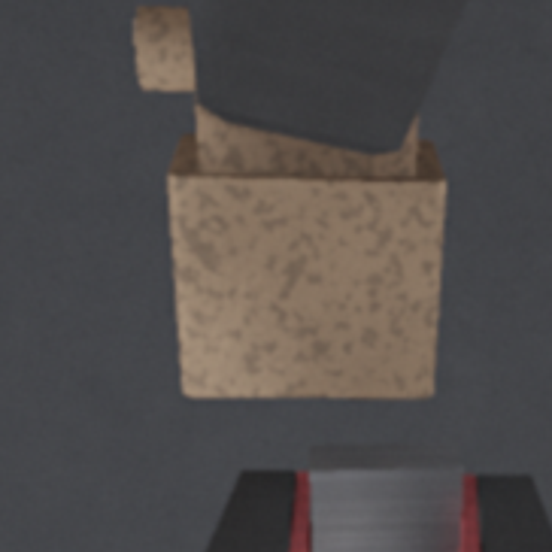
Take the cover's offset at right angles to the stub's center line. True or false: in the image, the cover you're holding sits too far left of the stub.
True
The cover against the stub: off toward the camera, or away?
away
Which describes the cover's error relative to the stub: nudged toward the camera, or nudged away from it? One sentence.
It's nudged away from the camera.
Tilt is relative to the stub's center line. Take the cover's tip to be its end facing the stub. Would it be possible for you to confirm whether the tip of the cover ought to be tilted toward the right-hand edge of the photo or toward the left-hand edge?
It ought to be tilted toward the right-hand edge.
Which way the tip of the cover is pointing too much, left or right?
It points too much to the left.
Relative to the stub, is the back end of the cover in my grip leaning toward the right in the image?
Yes
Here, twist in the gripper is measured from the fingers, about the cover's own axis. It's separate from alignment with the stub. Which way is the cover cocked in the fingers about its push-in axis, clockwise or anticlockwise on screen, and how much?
anticlockwise, 4.6°
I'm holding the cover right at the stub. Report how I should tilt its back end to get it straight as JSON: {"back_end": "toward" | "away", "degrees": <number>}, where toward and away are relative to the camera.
{"back_end": "away", "degrees": 1.6}
